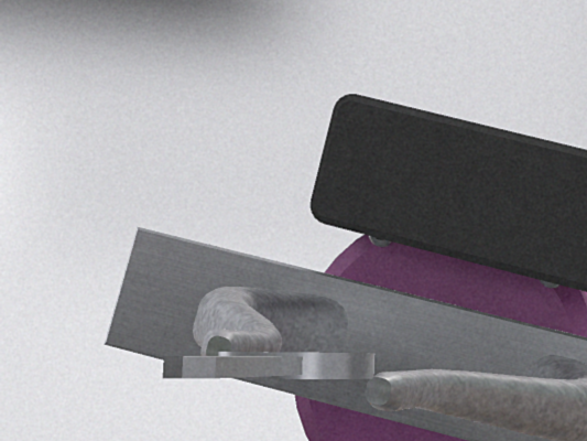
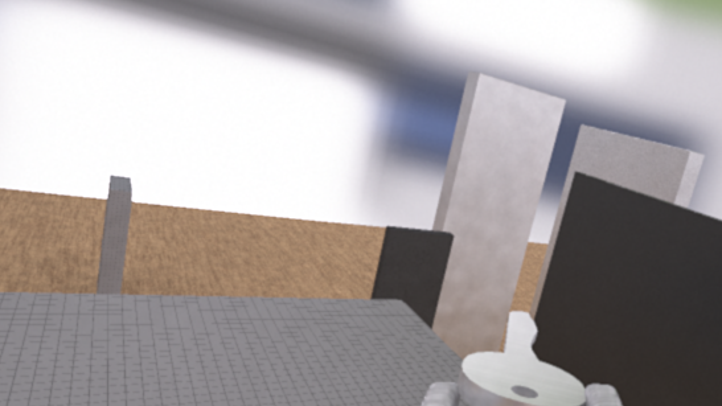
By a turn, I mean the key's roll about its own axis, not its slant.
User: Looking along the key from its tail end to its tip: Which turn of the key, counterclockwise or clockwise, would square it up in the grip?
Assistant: counterclockwise
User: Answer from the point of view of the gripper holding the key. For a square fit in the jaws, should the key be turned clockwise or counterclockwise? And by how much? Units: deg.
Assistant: counterclockwise, 13 degrees
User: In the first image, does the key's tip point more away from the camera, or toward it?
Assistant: toward
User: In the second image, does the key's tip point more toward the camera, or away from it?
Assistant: away
